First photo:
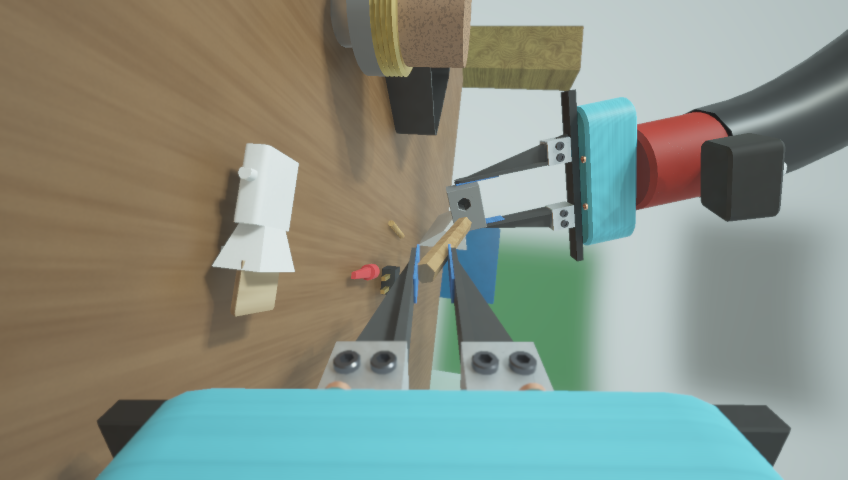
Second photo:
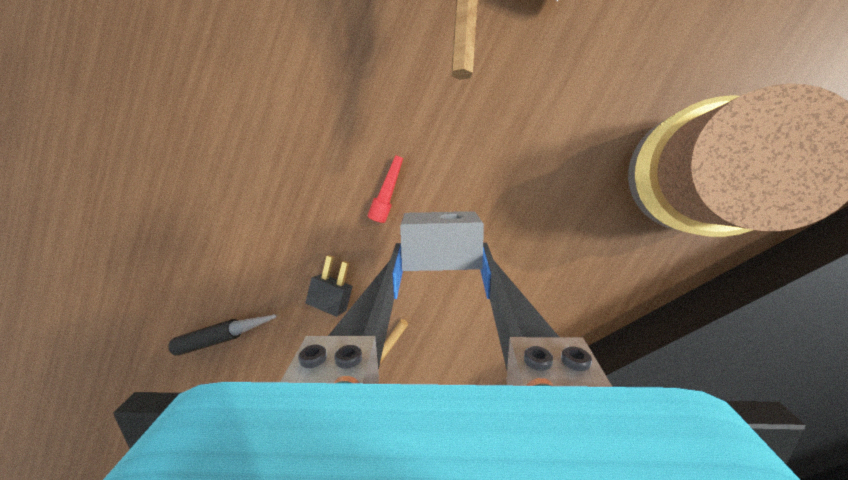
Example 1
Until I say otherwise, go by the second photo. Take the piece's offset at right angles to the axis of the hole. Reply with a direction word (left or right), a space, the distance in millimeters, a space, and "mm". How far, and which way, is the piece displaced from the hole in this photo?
right 4.0 mm
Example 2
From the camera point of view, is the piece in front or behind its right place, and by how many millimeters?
Behind, 3.9 mm
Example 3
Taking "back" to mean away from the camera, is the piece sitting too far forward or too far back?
too far back
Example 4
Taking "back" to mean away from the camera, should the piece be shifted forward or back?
forward
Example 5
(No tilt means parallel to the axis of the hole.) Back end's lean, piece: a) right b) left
a
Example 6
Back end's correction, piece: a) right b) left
b
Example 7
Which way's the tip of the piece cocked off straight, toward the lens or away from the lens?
Toward
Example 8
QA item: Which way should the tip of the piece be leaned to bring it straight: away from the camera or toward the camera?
The tip should be leaned 17° away from the camera.
